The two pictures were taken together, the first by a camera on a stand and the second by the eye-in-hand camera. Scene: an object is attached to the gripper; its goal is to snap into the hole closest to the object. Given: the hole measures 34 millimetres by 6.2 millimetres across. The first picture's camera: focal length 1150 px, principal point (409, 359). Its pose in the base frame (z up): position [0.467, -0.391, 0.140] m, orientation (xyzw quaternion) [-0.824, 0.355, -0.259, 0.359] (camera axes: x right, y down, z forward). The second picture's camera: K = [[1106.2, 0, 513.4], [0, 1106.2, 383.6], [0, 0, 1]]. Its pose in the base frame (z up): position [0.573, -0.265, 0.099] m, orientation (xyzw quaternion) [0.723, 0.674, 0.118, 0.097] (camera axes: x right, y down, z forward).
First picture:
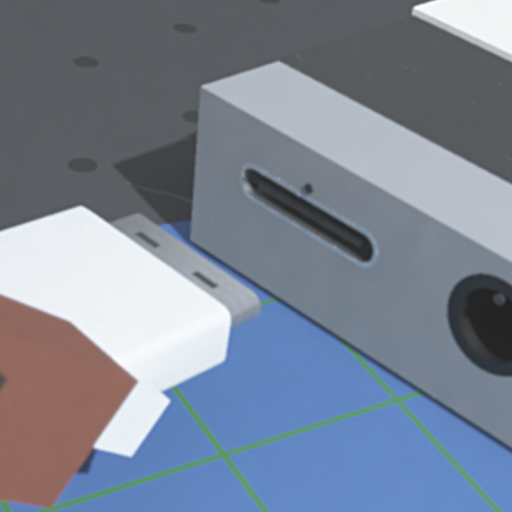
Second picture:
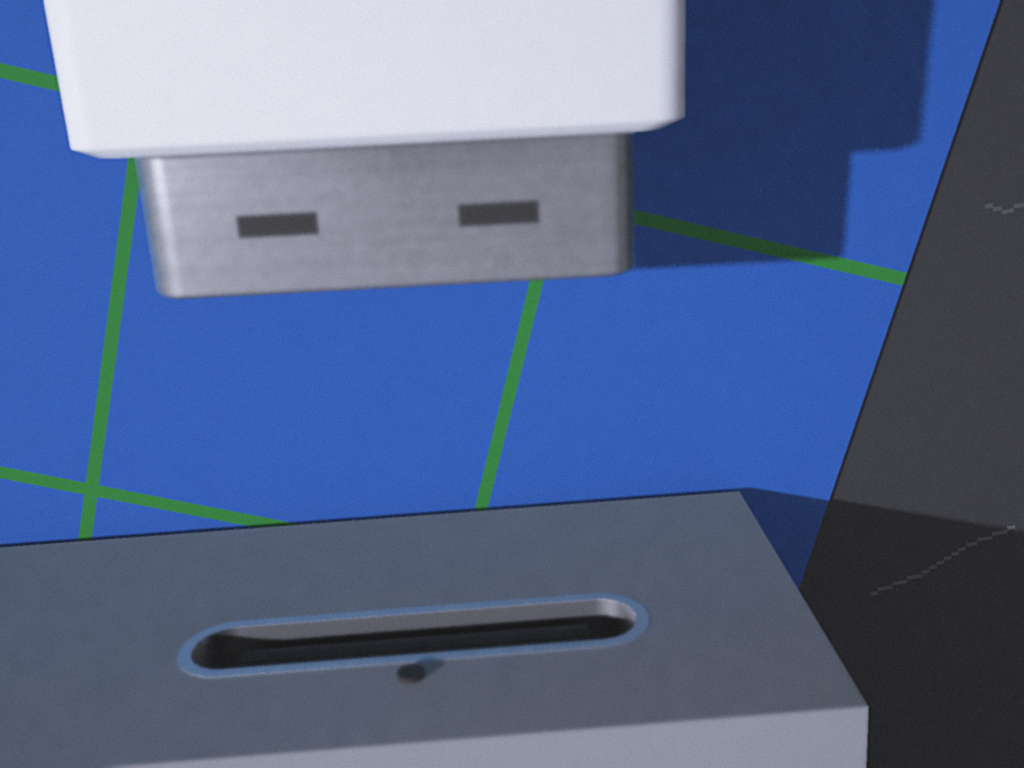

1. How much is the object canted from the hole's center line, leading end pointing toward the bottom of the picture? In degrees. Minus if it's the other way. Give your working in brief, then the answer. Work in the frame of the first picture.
Leading end at (194, 264)
20 mm back along its center line: (103, 300)
If it were straight, that would be at (104, 305)
The difference has a component of 5.4 px toward the top of the picture
At about 6.15 px/mm, that's 5.4 / 6.15 = 0.9 mm
Its rear end leans asin(0.9 / 20) = 3° that way, so its leading end points toward the bottom of the picture
So: +3

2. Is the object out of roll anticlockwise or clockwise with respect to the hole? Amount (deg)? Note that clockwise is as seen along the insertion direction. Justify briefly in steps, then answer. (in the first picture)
Across its leading end, its midline runs from (193, 276) to (196, 251)
Matched to the hole, that would run from (193, 277) to (196, 251)
So it's rolled about 1° clockwise
So: Clockwise, 1°

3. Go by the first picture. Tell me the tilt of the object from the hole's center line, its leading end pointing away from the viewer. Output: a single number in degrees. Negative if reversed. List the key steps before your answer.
If it were straight, the object would be seen about 54° from end-on
It's seen about 53° from end-on
Its rear end leans 54 - 53 = 1° toward the viewer, so its leading end points away from the viewer
So: +1

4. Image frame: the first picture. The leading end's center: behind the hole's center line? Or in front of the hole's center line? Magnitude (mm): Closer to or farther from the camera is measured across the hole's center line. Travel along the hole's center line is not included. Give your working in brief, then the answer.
The first picture: leading end at (194, 264), hole at (306, 214)
The second picture: leading end at (397, 278), hole at (414, 633)
Let g be the gap along the axis, d the offset away from the first picture's camera, and s the offset downward in the first picture
s ≈ -0.2 mm
In the first picture it looks 21.5 mm out along the axis: 0.74 g + 0.67 d = 21.5
In the second picture it looks 1.3 mm across the axis (right is positive): 0.78 d - 0.63 s = 1.3
Solving: g = 27.7 mm, d = 1.5 mm
So: Behind, 1.5 mm
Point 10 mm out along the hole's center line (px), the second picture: (402, 514)
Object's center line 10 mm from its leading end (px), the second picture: (384, 133)
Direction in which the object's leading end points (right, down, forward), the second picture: [0.05, 0.94, 0.34]
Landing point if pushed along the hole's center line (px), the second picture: (431, 626)
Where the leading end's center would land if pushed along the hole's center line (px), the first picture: (300, 215)

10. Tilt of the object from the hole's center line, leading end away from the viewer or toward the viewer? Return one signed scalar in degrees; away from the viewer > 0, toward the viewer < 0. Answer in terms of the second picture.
+3

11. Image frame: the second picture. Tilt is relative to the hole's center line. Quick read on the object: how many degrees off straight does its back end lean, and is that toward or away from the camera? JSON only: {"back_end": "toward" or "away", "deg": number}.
{"back_end": "toward", "deg": 3}
